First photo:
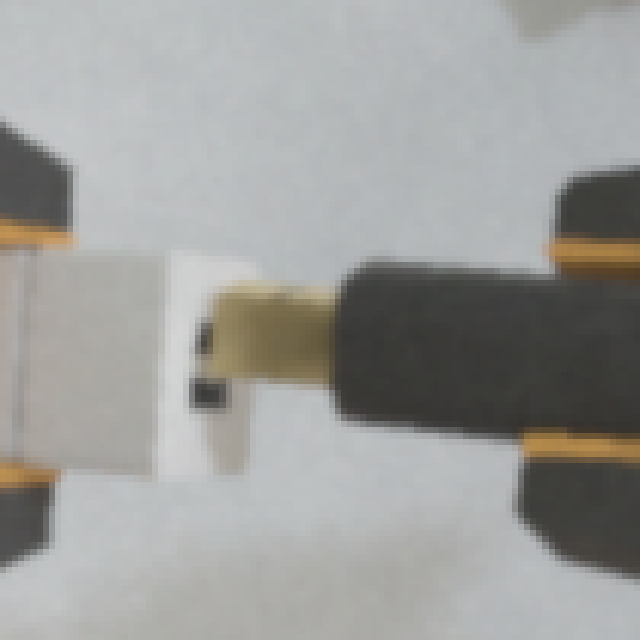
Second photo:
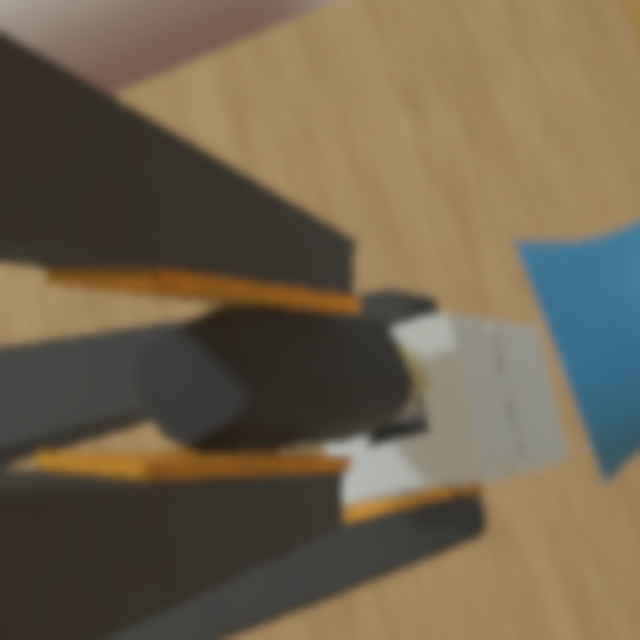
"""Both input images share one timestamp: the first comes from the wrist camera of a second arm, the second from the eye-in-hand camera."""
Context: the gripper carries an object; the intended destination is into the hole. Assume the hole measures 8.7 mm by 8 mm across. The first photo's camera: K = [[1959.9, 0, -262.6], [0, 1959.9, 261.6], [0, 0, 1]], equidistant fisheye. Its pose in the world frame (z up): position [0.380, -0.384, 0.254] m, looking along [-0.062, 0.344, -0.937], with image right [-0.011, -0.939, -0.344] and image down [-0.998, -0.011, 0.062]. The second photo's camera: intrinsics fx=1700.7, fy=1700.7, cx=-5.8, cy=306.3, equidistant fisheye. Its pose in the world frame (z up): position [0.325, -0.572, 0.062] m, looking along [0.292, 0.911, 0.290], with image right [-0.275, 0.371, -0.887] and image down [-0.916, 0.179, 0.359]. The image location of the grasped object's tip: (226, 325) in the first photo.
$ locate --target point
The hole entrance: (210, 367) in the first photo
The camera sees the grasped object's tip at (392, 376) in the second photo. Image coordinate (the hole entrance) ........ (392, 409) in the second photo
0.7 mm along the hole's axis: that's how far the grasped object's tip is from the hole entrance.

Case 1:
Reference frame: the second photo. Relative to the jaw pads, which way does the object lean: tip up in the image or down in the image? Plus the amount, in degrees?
Up, 1.7 degrees
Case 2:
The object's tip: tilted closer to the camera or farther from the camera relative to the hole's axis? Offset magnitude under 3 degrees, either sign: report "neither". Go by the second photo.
Farther
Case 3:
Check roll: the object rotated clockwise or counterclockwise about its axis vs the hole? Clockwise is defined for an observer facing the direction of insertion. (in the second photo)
Counterclockwise
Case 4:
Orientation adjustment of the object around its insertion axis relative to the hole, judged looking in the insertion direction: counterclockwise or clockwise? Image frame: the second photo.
clockwise
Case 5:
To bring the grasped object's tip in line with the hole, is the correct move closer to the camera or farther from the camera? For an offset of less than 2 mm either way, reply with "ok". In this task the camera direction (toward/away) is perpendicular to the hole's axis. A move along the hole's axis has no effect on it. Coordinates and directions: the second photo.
ok
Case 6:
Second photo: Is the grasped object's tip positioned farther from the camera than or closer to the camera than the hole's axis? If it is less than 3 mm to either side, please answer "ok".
ok
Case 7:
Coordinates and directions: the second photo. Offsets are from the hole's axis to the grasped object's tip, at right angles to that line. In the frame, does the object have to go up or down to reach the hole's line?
It has to go down in the frame.
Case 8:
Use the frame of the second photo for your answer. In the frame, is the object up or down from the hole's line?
It's up from the line in the frame.
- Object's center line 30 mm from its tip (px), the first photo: (556, 360)
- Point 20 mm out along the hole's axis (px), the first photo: (425, 380)
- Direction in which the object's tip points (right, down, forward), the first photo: [-0.82, -0.08, 0.57]
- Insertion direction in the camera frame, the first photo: [-0.79, -0.03, 0.62]
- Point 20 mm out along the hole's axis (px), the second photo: (316, 407)
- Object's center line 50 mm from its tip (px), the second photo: (201, 380)
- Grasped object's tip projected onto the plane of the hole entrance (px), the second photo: (395, 376)
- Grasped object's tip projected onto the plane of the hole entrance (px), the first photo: (219, 325)
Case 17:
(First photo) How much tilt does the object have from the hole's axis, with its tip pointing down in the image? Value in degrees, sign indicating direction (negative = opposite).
-2.8
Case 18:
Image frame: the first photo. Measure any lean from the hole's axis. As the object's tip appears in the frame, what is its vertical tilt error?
Tip tilted up
